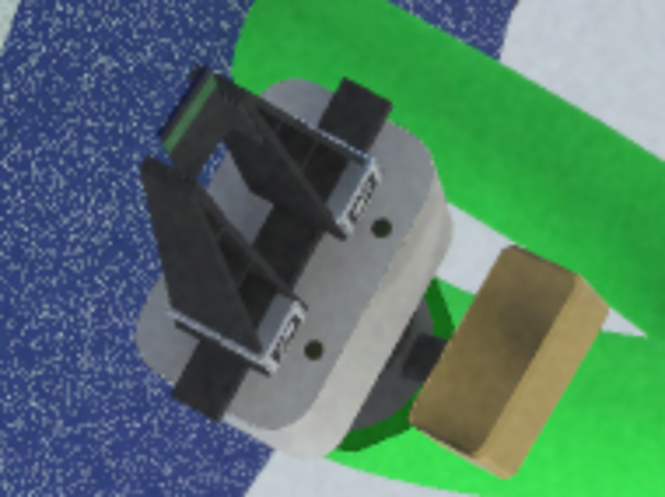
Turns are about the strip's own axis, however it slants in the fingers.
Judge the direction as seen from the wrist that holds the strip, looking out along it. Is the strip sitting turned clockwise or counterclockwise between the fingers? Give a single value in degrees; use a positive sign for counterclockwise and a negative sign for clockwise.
6
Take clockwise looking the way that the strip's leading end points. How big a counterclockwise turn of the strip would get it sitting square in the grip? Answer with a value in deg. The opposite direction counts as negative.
-6
